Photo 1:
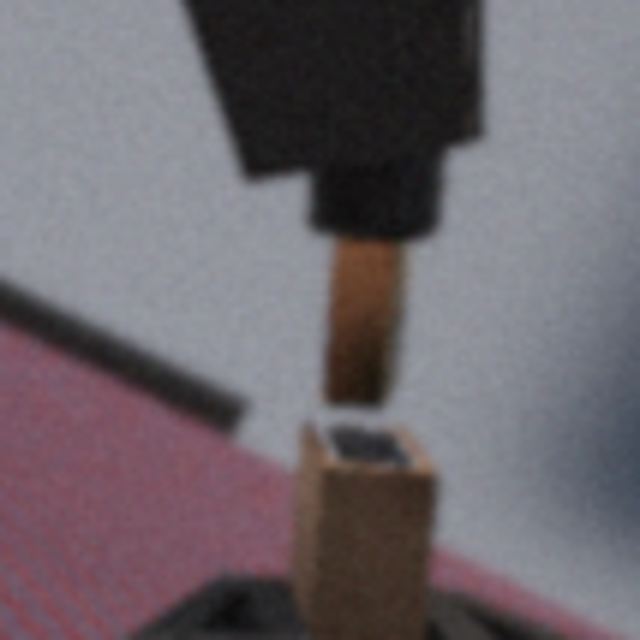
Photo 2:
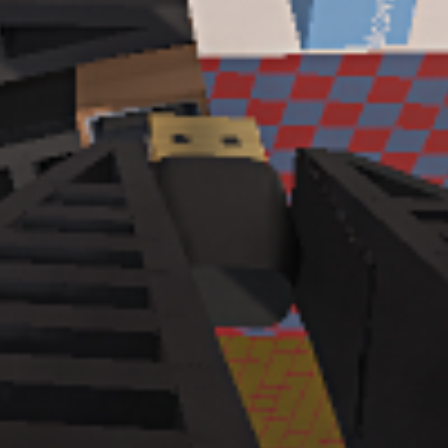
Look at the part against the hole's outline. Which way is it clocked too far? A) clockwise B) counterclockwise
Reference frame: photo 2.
A
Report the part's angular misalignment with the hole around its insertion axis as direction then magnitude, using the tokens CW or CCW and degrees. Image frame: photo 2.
CW 13
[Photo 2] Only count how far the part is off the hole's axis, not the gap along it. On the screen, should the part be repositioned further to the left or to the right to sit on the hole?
It should be repositioned further to the left.
